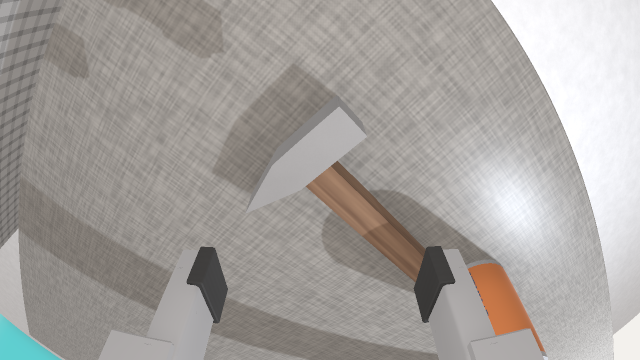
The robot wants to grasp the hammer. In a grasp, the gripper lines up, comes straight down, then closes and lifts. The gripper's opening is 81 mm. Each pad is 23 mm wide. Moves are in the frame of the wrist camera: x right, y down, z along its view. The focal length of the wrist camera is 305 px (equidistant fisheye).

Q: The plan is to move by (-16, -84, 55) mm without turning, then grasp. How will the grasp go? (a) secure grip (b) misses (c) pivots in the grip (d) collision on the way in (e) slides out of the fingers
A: e

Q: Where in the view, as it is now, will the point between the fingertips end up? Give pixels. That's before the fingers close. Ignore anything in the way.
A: (293, 97)

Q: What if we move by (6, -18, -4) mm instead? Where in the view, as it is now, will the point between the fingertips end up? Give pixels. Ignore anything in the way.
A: (337, 229)

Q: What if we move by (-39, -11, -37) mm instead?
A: (187, 267)

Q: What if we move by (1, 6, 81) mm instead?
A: (321, 244)

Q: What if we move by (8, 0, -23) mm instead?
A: (345, 293)
